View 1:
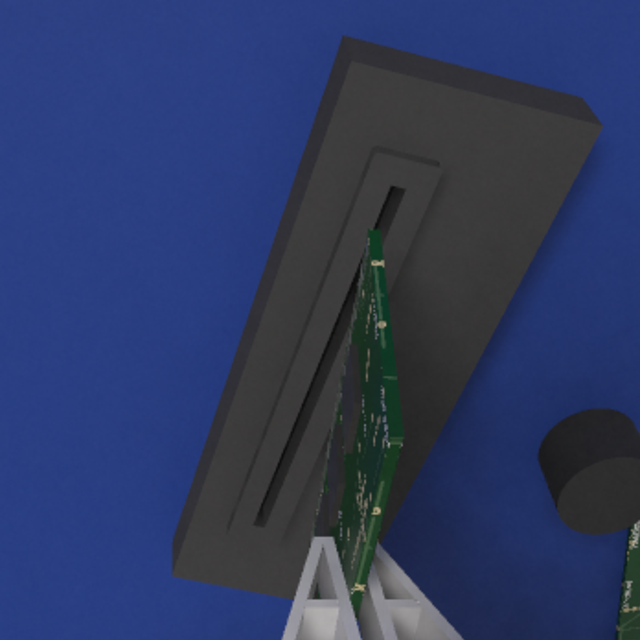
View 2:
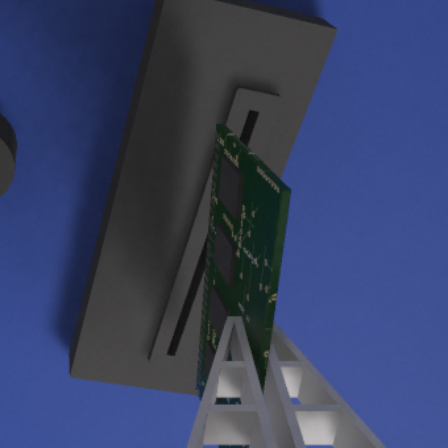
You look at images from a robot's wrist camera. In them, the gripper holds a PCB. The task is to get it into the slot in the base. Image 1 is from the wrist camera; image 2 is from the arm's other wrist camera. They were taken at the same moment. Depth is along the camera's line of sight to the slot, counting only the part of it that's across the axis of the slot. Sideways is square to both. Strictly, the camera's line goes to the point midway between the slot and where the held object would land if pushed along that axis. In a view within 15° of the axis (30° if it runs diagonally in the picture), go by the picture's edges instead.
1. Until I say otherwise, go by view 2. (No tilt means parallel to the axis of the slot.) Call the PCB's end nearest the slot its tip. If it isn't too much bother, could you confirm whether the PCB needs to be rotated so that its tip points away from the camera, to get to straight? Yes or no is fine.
No

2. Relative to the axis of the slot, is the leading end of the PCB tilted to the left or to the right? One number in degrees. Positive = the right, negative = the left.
-5

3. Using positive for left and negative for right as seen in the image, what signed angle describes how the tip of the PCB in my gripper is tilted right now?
5°

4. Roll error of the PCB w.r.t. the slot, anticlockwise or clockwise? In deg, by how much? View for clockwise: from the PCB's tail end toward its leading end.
Anticlockwise, 12 degrees
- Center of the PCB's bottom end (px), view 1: (337, 419)
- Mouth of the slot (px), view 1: (319, 379)
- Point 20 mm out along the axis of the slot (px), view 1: (330, 452)
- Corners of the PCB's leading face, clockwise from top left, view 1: (366, 236), (378, 236), (316, 556), (307, 555)
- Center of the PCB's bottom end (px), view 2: (208, 269)
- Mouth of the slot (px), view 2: (208, 246)
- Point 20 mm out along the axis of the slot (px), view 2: (224, 288)
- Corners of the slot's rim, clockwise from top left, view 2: (248, 112), (258, 114), (175, 354), (166, 353)
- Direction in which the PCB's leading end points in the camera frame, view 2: [-0.10, -0.52, 0.85]
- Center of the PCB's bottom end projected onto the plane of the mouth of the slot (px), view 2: (200, 246)
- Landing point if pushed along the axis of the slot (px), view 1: (331, 380)
